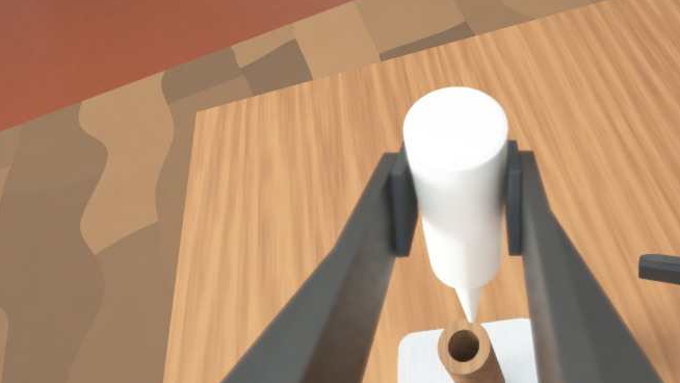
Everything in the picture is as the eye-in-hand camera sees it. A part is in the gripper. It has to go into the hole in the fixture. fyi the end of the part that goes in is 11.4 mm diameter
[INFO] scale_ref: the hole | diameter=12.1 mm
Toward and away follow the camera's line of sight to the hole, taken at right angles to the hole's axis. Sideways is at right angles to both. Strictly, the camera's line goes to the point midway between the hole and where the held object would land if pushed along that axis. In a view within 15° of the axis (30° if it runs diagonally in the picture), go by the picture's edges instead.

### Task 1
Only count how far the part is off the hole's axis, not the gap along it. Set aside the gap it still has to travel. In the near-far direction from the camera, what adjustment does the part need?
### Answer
Move it farther from the camera.
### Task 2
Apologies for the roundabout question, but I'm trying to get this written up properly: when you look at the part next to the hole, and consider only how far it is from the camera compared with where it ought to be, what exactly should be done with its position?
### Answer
Move it farther from the camera
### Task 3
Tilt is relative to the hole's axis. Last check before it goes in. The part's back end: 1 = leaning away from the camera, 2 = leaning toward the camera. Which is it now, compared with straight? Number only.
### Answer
2
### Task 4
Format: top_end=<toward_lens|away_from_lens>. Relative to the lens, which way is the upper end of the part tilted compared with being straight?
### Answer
top_end=toward_lens
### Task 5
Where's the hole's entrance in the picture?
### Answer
[463, 345]
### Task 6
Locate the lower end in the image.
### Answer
[471, 319]
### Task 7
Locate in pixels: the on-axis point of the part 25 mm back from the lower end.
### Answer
[469, 291]
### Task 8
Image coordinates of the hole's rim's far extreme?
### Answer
[457, 331]
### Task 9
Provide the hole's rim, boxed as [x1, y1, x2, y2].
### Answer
[447, 329, 479, 362]
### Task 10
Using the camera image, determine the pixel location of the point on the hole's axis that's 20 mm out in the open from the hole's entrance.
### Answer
[454, 327]
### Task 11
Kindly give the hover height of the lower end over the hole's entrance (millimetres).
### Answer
29.4
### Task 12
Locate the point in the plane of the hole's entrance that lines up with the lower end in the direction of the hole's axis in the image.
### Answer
[483, 347]
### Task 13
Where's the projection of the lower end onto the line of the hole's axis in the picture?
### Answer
[449, 317]
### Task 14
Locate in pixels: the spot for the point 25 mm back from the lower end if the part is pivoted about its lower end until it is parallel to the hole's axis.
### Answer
[459, 289]
